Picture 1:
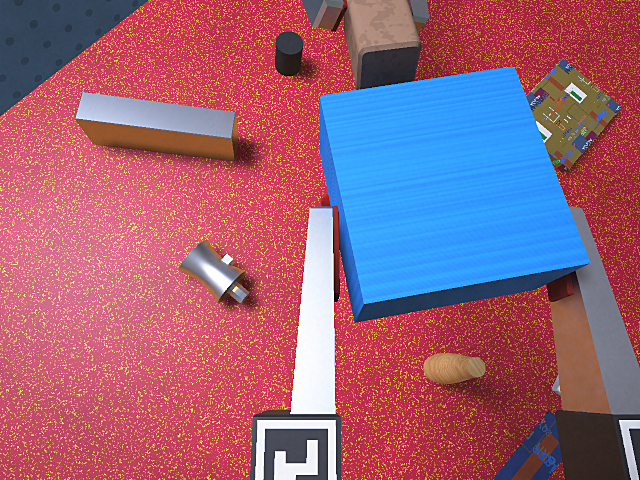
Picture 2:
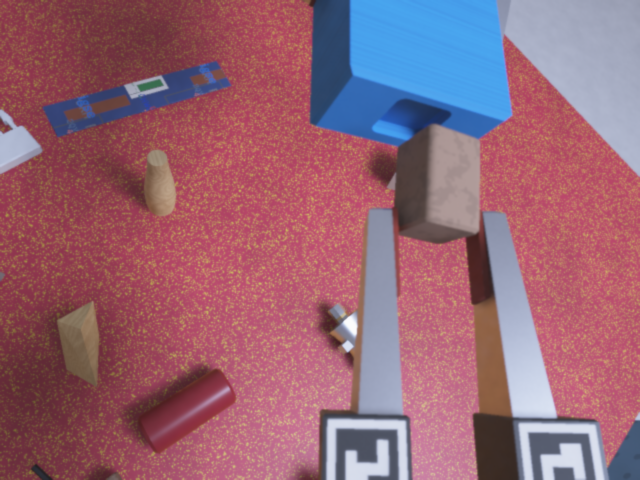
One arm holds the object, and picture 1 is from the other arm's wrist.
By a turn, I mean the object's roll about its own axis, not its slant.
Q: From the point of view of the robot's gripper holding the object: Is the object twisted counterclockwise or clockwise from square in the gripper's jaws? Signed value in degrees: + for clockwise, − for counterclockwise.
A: 22
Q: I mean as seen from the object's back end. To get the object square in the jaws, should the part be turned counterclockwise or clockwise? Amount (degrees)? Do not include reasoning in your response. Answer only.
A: counterclockwise, 22°
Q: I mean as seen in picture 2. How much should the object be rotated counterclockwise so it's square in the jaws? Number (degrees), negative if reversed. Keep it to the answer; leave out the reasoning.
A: 22
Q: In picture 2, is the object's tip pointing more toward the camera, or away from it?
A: away
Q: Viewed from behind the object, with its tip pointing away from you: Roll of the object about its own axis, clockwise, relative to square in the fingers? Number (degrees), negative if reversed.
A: 22
